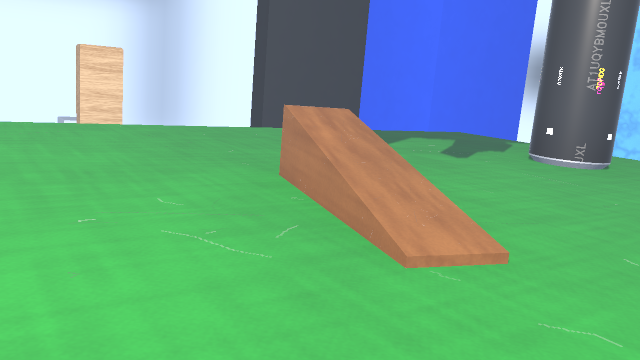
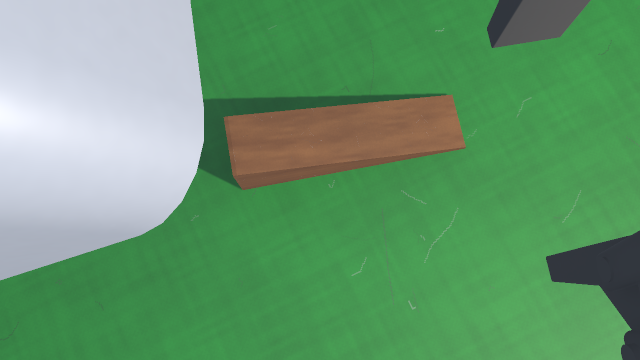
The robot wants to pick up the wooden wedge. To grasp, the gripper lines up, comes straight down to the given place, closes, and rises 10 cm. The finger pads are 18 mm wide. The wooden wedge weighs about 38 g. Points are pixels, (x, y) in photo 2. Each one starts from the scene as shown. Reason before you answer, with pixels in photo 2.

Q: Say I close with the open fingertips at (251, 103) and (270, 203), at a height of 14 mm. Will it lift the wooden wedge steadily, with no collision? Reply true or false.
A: Way in: clear.
The fingers overlap it by 17 mm from their tips.
Width at the pads: 29 mm
Once gripped, the pads press on it head-on.
Weight: about 38 g
Center of mass: (318, 142), 30 mm horizontally from the middle of where it's gripped
The pads can hold that.
Answer: true

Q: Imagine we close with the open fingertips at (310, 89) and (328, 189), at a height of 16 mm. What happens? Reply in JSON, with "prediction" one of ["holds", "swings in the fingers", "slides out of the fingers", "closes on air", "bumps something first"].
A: Way in: clear.
The fingers overlap it by 7 mm from their tips.
Width at the pads: 29 mm
Once gripped, the pads press on it head-on.
Weight: about 38 g
Center of mass: (318, 142), 1 mm horizontally from the middle of where it's gripped
The pads can hold that.
Answer: {"prediction": "holds"}

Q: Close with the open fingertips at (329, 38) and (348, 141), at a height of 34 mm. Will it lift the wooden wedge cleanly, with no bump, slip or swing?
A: Way in: clear.
Between the pads: nothing. They close 14 mm short of it.
Answer: No.

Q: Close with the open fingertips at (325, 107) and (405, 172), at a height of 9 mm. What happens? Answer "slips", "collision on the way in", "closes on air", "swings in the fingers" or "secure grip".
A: Way in: a finger hits the wooden wedge at (310, 108).
Answer: collision on the way in

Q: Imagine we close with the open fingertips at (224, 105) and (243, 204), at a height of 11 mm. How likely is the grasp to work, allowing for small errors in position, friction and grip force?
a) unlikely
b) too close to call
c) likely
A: Way in: clear.
The fingers overlap it by 20 mm from their tips.
Width at the pads: 29 mm
Once gripped, the pads press on it head-on.
Weight: about 38 g
Center of mass: (318, 142), 41 mm horizontally from the middle of where it's gripped
The pads can hold that.
Answer: c
